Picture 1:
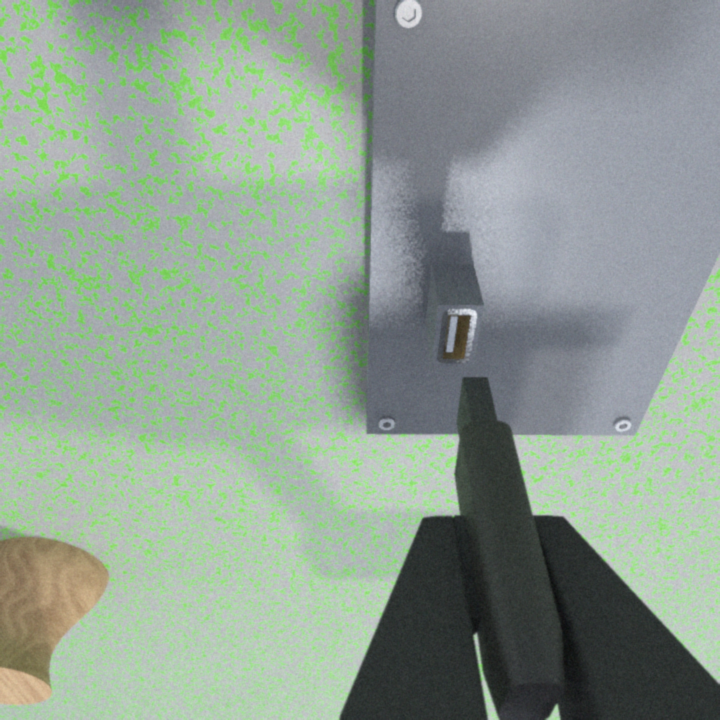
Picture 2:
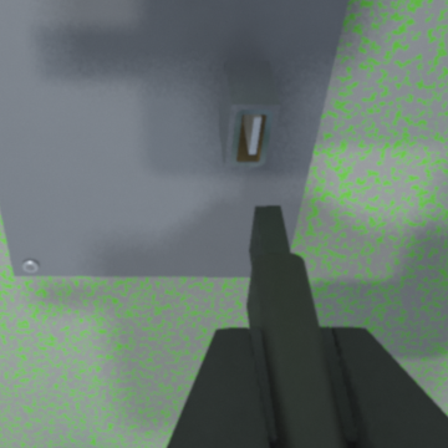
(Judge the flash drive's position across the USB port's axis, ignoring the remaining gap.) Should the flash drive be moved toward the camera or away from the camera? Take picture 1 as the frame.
away from the camera
